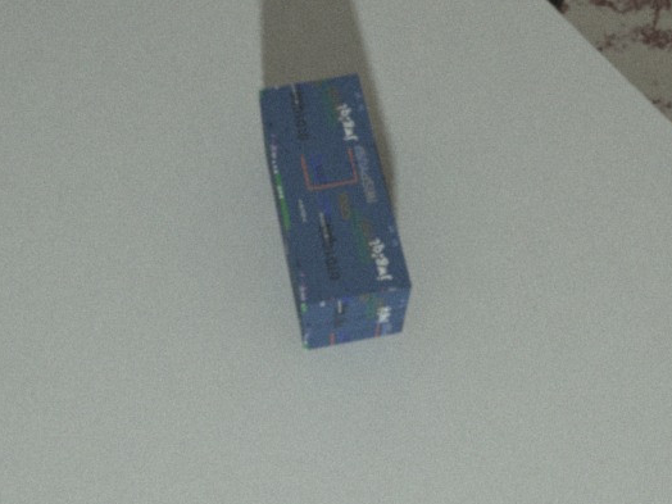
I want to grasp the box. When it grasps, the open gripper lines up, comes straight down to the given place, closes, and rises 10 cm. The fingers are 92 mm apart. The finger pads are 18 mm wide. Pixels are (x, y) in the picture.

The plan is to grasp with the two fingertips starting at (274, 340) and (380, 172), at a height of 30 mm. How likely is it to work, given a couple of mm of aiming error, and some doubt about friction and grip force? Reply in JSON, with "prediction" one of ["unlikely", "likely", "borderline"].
{"prediction": "borderline"}
